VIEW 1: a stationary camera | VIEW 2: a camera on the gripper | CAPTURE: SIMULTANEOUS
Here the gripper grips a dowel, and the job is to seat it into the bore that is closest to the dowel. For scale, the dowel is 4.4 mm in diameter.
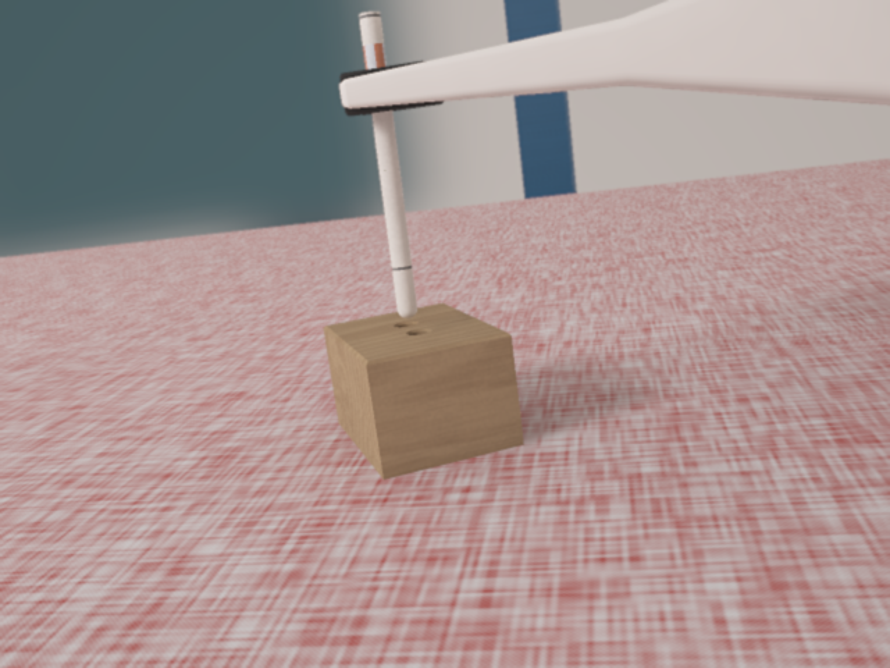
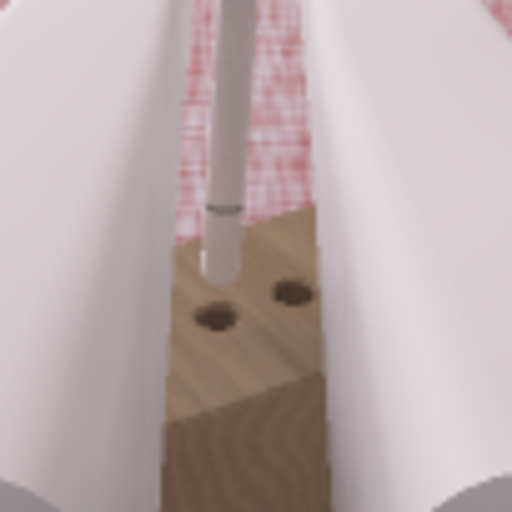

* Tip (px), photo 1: [408, 318]
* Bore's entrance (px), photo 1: [418, 331]
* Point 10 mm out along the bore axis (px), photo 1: [412, 287]
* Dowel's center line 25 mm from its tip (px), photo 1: [394, 205]
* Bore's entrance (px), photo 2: [218, 315]
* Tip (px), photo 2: [219, 283]
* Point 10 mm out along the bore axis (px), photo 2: [217, 244]
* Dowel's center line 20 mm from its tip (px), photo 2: [229, 134]
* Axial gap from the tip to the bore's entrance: 3.3 mm
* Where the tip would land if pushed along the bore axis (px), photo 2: [219, 306]
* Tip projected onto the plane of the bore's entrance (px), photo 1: [410, 332]
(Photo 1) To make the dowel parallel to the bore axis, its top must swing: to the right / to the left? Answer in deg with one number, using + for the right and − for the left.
-1
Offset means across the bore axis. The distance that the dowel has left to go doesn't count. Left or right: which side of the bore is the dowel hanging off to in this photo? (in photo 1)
left
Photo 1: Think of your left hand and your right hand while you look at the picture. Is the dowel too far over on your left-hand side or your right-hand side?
It's too far over on the left-hand side.
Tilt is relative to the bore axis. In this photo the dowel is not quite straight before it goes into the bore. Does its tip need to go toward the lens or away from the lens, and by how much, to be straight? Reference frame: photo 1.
Away from the lens, 3°
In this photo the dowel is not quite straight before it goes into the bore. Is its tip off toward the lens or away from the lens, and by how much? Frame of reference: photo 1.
Toward the lens, 3°
